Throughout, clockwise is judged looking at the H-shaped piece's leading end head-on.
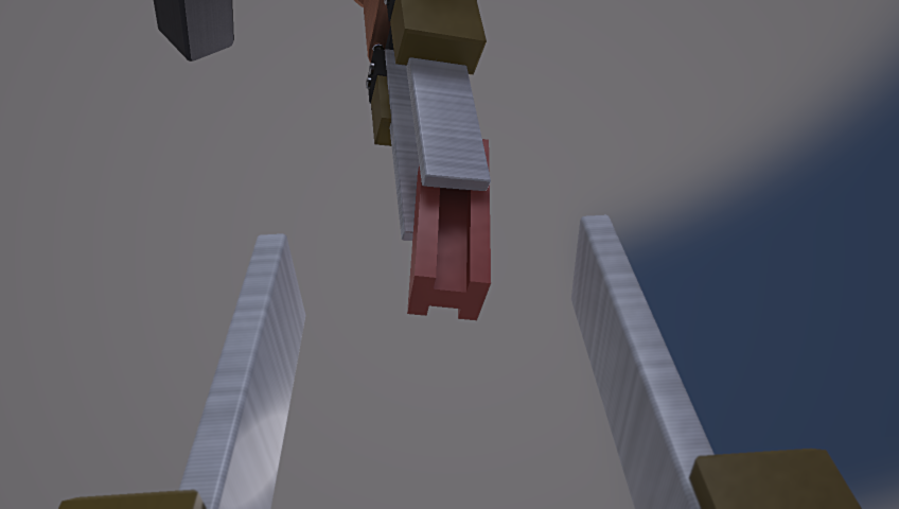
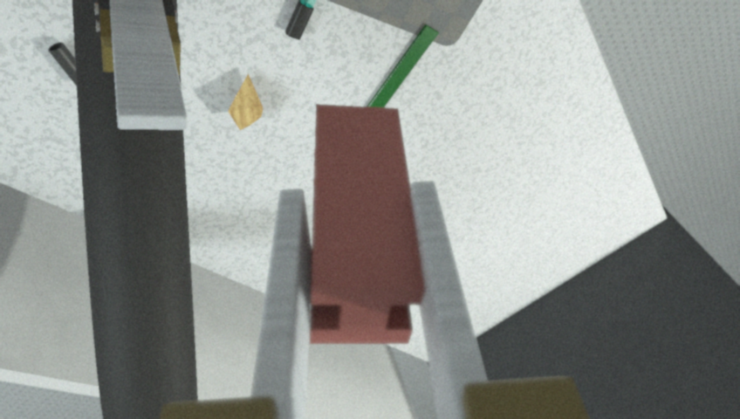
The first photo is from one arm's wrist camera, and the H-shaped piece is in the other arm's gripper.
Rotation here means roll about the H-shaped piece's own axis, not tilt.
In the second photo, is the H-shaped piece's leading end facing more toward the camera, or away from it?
Away
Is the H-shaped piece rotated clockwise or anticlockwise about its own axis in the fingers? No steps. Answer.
Anticlockwise
